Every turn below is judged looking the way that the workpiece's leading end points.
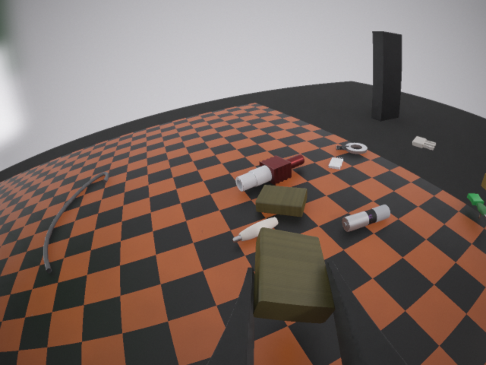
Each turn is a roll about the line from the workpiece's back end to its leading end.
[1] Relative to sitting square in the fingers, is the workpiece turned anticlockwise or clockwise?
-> Clockwise
